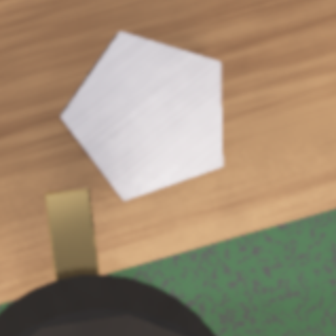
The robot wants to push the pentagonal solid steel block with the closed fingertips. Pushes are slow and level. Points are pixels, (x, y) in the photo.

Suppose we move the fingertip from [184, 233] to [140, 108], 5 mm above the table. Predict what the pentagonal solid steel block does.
It slides along with almost no turn.
